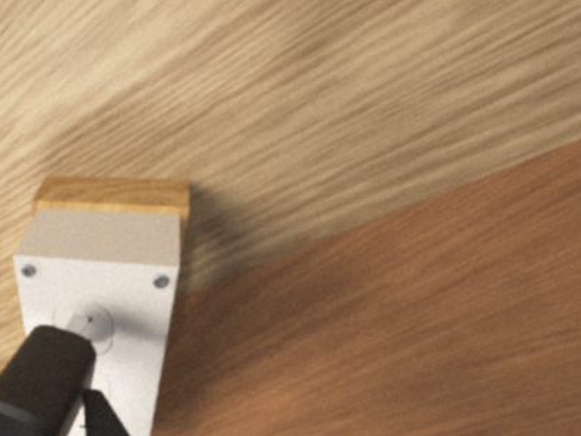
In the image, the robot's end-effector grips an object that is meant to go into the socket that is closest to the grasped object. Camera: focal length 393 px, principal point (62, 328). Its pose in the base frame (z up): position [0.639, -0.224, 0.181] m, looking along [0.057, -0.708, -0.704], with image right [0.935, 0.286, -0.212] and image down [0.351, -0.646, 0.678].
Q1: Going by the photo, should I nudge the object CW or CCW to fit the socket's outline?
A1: Nudge it 6.5° CCW.

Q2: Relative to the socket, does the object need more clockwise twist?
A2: No.

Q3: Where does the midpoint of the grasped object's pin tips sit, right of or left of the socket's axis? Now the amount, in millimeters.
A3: left, 1.3 mm

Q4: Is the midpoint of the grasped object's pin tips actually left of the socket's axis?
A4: yes

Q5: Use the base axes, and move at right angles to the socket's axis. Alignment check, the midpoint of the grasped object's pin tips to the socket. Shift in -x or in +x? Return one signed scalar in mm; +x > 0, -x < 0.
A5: 1.9

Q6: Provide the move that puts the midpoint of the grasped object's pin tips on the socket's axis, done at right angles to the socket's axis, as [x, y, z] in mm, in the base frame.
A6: [1.9, -4.1, 0.0]

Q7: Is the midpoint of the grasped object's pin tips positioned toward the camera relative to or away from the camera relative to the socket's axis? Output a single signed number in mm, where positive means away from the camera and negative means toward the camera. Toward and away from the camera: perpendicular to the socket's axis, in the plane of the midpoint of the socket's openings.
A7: -4.4

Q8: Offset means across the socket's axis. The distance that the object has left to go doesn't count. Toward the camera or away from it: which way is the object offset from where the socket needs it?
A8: Toward

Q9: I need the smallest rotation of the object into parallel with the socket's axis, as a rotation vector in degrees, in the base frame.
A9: [0, 11, 0]

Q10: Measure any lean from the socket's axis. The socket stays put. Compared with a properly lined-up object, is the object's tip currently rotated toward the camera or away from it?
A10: The tip is rotated 1.5° away from the camera.

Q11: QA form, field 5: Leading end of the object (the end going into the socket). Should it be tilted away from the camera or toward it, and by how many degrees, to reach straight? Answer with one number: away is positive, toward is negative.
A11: -1.5°

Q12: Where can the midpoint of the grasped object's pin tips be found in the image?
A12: (80, 328)

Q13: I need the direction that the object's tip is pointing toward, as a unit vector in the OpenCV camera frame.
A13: [0.38, -0.60, 0.70]

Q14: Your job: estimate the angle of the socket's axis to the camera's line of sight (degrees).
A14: 44.6°

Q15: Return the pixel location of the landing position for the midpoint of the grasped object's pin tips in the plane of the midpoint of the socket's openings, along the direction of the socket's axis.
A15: (81, 322)

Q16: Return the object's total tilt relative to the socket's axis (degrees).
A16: 10.8°
